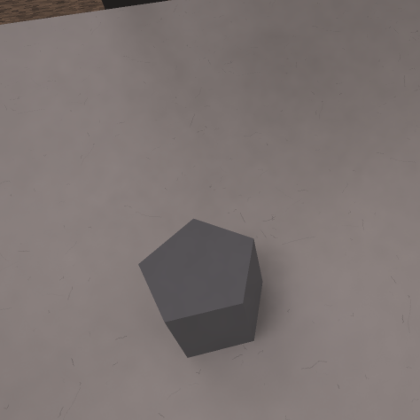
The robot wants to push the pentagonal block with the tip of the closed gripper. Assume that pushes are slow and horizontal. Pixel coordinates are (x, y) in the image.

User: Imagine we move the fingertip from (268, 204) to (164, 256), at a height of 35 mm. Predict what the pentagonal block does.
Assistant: It slides, and turns counterclockwise by about 45° (seen from above).
